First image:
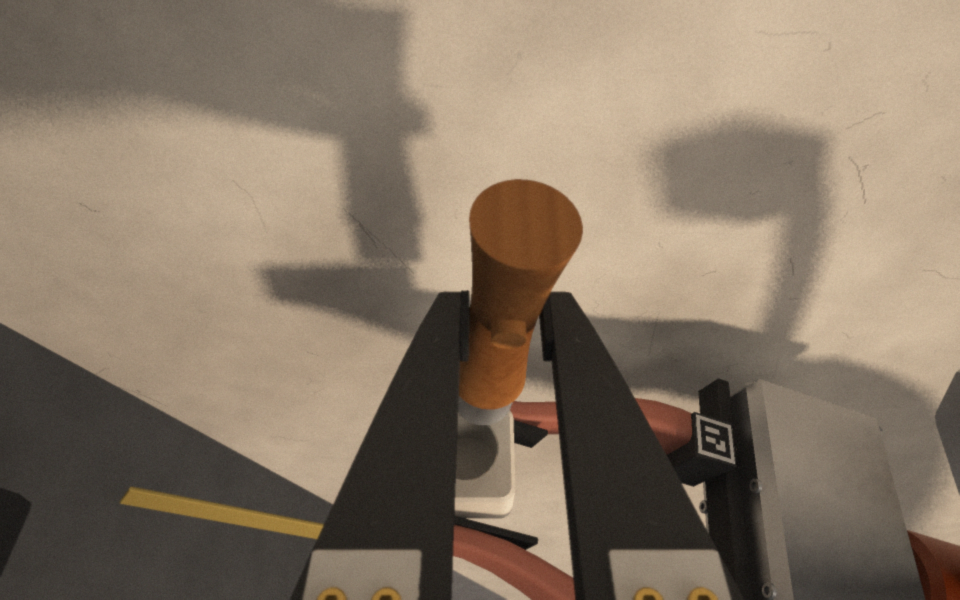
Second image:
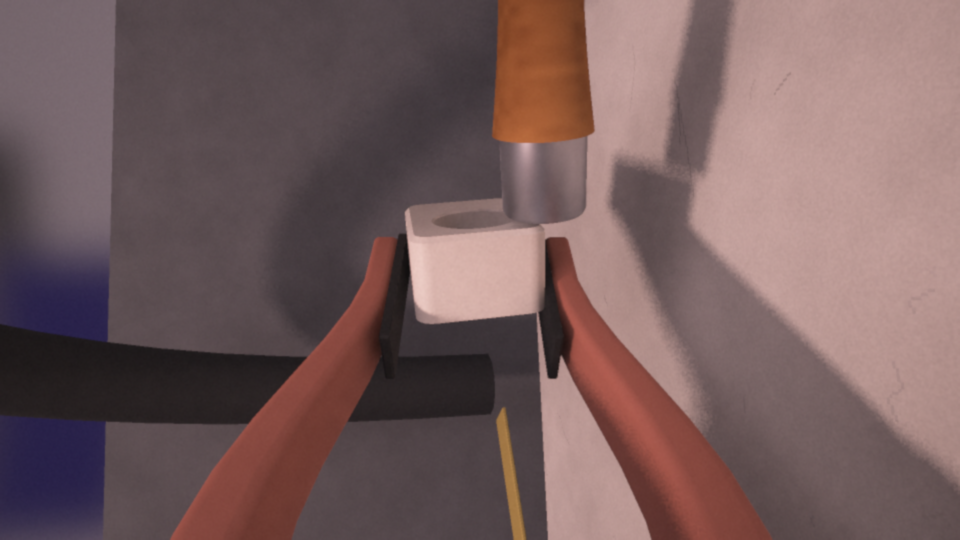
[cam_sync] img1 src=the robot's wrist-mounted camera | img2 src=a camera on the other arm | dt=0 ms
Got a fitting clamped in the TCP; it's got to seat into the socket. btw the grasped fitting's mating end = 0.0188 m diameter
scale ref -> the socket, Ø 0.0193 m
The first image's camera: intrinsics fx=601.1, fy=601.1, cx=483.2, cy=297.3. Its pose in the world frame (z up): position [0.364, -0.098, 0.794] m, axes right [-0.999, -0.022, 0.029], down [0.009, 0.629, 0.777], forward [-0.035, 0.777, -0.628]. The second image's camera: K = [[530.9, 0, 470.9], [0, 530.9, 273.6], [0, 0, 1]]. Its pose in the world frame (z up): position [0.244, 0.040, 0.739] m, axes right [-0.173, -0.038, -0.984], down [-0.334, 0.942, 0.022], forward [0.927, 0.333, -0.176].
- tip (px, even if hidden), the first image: (482, 397)
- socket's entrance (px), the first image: (464, 447)
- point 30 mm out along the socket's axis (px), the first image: (461, 406)
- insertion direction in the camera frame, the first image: [0.00, 0.56, 0.83]
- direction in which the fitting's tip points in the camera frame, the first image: [-0.10, 0.53, 0.85]
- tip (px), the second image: (544, 210)
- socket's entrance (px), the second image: (474, 218)
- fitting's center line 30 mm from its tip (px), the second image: (541, 71)
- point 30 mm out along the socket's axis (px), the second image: (467, 83)
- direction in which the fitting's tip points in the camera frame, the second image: [0.07, 0.90, 0.42]
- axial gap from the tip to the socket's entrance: 1.6 mm
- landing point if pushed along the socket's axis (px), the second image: (544, 217)
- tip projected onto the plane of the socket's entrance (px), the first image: (482, 399)
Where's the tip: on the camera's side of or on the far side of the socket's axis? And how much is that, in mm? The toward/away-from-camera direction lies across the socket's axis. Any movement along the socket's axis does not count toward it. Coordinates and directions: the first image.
far side, 15.3 mm
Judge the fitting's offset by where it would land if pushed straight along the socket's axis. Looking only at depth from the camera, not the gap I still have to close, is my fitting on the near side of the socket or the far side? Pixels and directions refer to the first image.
It's on the far side.
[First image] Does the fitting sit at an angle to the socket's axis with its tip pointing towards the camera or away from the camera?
away
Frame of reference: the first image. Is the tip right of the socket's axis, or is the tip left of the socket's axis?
right
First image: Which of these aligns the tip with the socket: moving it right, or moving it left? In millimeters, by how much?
left, 5.8 mm
